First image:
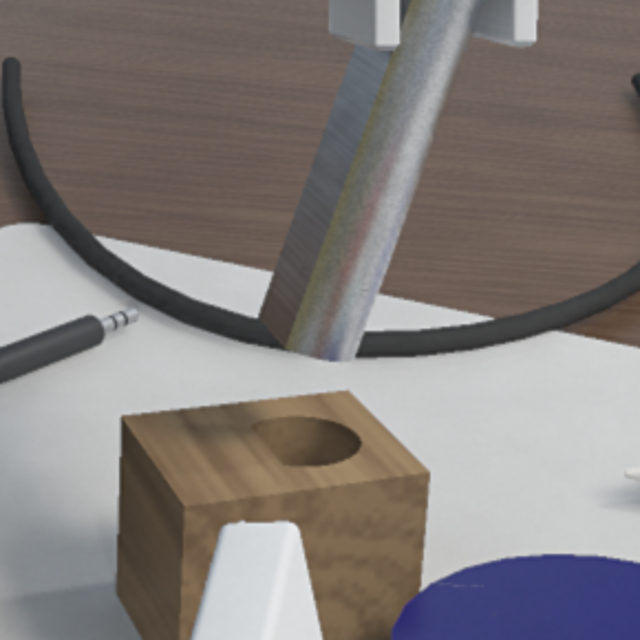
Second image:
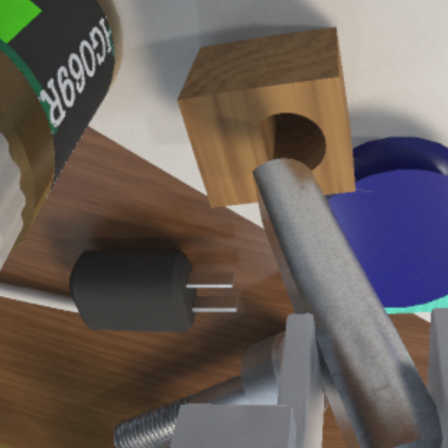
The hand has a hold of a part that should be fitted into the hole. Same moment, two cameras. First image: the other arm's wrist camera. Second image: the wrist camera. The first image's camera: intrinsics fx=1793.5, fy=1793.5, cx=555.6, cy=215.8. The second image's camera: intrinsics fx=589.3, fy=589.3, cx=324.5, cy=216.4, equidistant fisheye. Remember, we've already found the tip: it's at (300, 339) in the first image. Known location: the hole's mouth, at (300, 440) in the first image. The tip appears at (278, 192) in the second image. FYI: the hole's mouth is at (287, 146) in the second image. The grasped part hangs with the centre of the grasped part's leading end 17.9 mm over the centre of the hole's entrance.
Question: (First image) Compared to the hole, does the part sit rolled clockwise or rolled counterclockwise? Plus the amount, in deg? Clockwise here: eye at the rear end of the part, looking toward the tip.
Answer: Clockwise, 3 degrees
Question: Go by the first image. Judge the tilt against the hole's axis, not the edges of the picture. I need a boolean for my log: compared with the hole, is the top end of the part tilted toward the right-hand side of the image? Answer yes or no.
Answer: yes
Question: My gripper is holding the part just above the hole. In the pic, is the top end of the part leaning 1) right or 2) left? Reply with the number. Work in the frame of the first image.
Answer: 1
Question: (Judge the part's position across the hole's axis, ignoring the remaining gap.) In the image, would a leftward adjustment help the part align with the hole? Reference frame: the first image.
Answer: No
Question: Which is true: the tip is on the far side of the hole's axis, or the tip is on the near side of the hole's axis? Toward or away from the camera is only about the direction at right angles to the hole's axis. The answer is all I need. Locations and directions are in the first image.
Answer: Near side
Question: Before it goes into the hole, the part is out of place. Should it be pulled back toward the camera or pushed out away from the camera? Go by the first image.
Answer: Pushed out
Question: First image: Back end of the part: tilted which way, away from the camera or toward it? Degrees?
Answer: Away from the camera, 6°
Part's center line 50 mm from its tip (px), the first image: (409, 38)
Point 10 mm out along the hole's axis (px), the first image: (304, 383)
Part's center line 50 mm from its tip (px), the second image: (351, 359)
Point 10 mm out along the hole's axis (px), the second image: (285, 169)
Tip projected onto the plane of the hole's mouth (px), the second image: (282, 148)
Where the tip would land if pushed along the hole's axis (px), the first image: (294, 443)
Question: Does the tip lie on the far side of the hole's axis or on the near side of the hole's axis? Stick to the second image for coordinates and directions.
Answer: Far side
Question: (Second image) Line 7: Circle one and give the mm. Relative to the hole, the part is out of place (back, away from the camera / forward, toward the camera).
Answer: Back, away from the camera, 1.0 mm
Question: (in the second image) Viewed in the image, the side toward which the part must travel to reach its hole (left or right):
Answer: Right
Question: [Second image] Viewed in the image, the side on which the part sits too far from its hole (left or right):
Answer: Left
